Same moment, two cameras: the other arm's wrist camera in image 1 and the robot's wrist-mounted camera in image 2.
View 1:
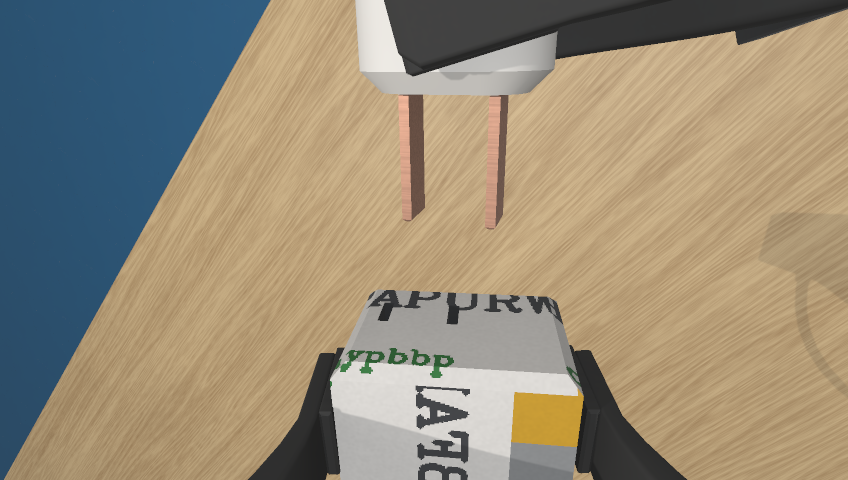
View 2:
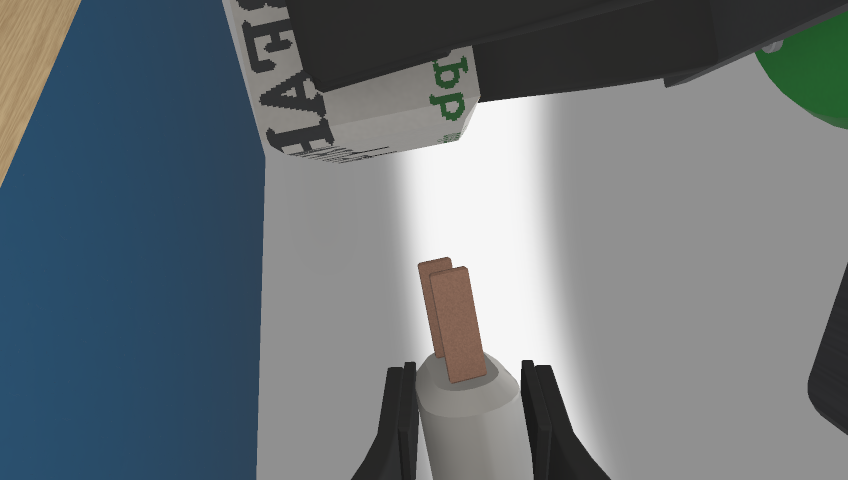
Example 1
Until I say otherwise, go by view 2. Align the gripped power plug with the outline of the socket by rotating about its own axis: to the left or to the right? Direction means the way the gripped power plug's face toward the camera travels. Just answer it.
Left
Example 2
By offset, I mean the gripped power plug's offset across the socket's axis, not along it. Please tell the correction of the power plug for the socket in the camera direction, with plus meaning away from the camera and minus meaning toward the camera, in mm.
+7.4 mm
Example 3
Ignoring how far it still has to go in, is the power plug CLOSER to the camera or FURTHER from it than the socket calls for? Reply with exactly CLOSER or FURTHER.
CLOSER
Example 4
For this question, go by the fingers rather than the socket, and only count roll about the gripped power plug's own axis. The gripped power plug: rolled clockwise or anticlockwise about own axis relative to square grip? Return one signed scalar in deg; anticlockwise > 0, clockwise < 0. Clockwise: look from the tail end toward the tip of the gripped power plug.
-12
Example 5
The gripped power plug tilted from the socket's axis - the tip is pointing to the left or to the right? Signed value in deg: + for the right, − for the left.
0
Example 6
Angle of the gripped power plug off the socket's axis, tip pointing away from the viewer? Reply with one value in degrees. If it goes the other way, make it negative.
0
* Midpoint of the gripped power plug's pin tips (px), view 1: (453, 219)
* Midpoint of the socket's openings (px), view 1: (419, 313)
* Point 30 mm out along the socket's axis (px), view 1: (415, 154)
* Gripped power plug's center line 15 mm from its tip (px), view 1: (453, 119)
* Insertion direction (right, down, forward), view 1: [0.02, 0.93, 0.37]
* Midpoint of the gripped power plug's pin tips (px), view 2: (440, 264)
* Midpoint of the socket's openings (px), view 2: (375, 152)
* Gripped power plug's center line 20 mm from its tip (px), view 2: (460, 372)
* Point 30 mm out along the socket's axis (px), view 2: (406, 308)
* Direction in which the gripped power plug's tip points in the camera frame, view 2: [-0.19, -0.98, -0.11]
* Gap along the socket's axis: 21.6 mm
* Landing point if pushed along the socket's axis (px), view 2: (416, 141)
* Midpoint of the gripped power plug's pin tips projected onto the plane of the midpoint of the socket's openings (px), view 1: (452, 339)
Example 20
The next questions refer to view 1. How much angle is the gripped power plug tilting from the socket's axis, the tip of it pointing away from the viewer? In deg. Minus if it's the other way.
0
